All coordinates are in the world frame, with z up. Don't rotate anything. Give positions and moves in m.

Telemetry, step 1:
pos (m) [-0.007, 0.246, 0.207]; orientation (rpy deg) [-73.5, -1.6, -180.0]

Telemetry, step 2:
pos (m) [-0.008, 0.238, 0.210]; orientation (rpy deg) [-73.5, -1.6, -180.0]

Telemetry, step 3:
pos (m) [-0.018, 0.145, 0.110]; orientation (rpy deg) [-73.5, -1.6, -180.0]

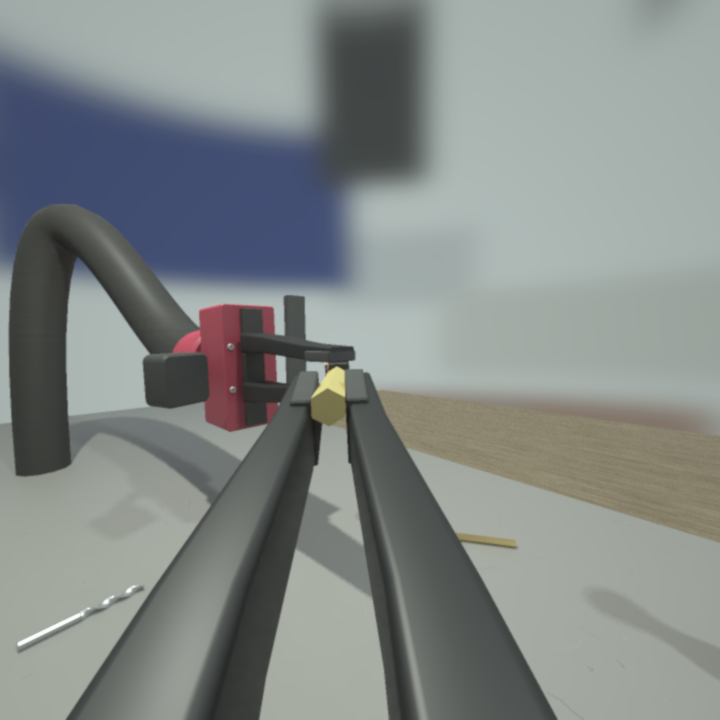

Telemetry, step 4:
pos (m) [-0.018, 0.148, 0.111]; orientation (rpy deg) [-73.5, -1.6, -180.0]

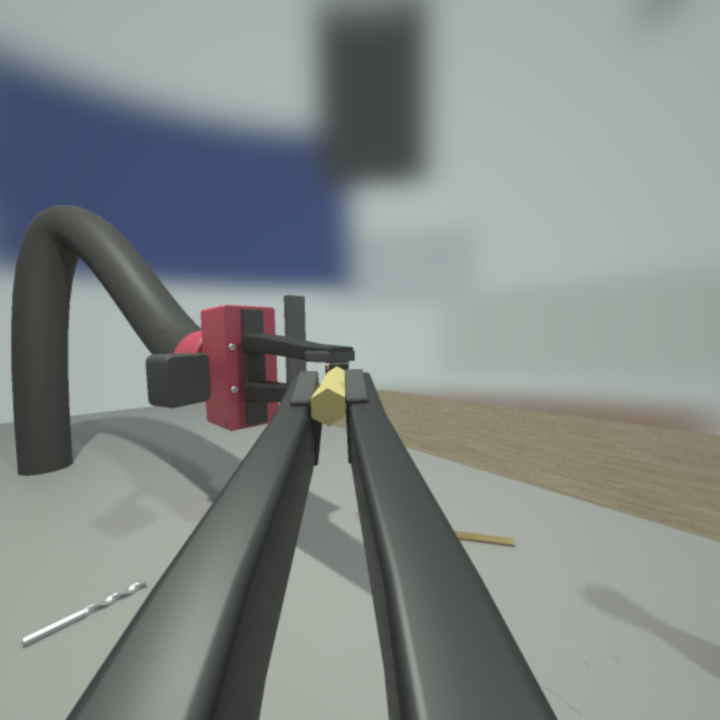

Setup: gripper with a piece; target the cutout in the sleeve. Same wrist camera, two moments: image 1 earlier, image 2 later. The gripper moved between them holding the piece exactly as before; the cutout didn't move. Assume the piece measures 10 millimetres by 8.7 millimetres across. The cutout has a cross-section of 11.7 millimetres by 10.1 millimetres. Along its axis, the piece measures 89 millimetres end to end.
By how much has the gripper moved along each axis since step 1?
[-0.011, -0.098, -0.096]
